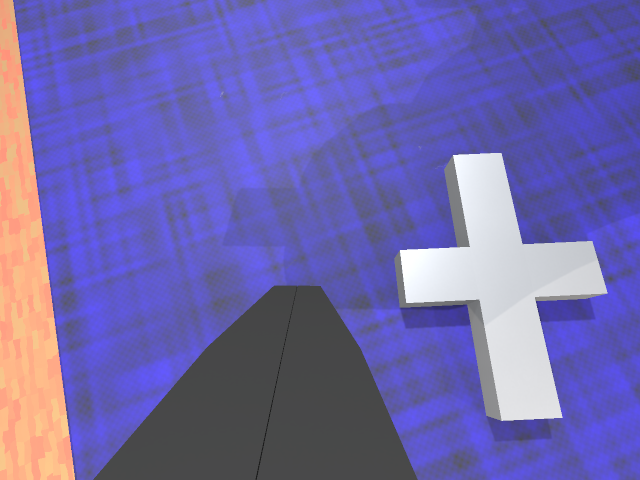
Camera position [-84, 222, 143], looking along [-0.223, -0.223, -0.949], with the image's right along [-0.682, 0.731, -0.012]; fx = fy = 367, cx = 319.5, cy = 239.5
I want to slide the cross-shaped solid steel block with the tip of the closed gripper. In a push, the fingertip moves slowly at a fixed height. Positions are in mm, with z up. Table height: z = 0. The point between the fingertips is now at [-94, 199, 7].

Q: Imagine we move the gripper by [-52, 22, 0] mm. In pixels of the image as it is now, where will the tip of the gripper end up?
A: [429, 239]

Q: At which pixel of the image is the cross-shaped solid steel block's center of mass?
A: [494, 274]

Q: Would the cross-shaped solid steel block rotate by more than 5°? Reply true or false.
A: true

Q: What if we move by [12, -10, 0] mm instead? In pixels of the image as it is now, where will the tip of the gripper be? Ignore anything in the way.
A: [255, 303]

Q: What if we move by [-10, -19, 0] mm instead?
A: [281, 246]
